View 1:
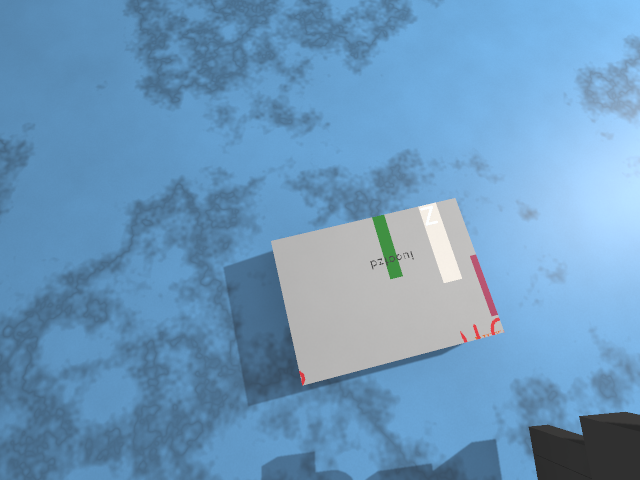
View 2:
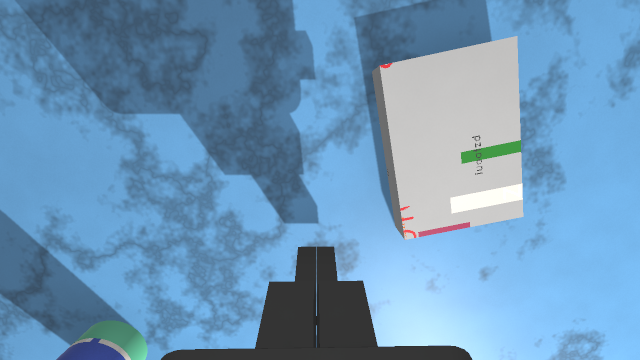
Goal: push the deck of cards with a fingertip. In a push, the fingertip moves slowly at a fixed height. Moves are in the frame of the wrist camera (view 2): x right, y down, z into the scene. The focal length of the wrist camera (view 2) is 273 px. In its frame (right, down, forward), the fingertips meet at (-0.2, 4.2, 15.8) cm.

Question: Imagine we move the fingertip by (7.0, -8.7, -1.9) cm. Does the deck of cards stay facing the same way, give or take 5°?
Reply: No

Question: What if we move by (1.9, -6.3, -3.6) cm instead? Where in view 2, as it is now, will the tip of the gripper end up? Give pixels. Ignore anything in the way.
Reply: (358, 132)
